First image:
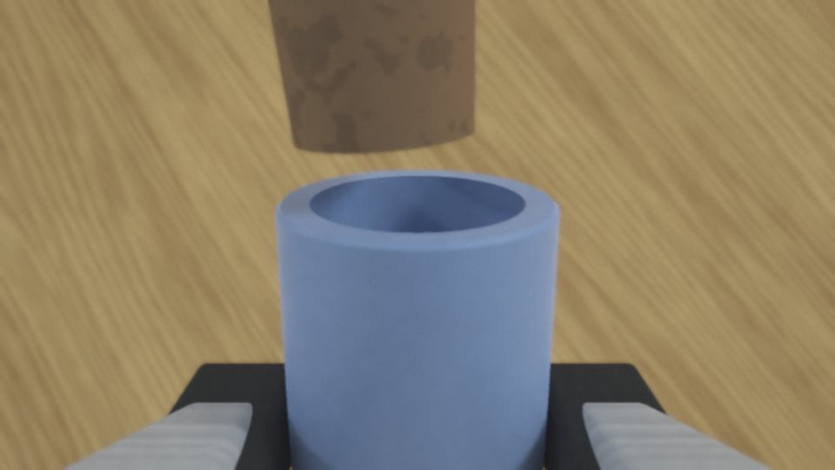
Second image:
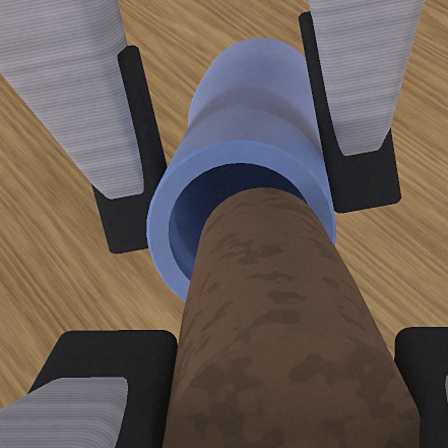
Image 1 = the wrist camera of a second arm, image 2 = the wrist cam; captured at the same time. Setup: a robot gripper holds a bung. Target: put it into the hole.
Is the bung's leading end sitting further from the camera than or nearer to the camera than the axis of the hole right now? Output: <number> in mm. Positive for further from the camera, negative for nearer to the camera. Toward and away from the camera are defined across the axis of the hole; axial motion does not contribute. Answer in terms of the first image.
1
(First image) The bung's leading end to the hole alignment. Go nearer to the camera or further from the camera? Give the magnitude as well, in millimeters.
1 mm nearer
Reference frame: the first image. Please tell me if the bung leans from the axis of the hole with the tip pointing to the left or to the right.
right
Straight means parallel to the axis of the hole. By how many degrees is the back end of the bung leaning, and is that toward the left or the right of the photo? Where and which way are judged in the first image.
4°, toward the left.
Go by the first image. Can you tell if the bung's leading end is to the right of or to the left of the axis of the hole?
left
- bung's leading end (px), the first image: (384, 135)
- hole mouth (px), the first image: (417, 200)
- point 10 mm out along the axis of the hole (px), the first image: (417, 80)
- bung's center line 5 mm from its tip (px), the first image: (379, 74)
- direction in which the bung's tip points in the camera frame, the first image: [0.07, 0.95, 0.30]
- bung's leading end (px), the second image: (262, 248)
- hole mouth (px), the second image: (241, 233)
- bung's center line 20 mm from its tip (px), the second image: (273, 319)
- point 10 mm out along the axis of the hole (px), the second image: (237, 262)
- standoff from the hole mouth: 5 mm
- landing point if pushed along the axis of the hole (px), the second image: (263, 233)
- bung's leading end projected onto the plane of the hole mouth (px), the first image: (385, 198)
